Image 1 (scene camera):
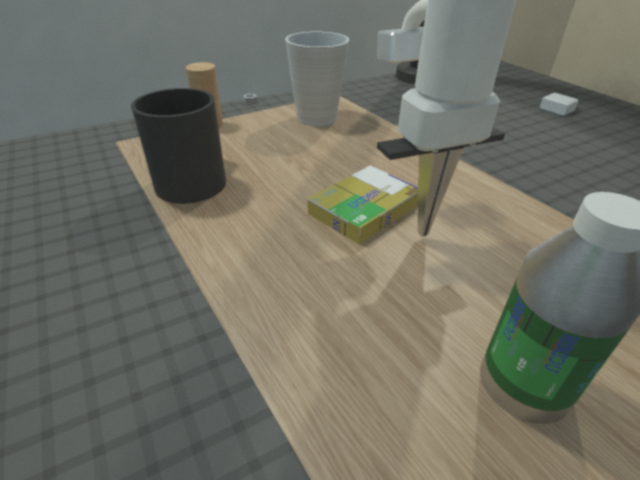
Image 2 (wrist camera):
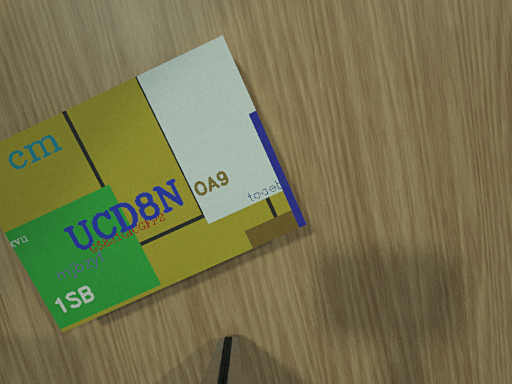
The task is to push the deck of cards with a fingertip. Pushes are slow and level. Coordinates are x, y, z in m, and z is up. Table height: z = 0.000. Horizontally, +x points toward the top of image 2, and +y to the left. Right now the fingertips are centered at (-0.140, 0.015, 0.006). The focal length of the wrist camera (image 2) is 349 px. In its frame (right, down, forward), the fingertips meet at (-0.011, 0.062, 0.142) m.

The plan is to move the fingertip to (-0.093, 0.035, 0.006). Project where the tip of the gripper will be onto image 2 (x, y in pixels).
(174, 233)

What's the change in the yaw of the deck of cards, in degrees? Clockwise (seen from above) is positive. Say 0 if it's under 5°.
0
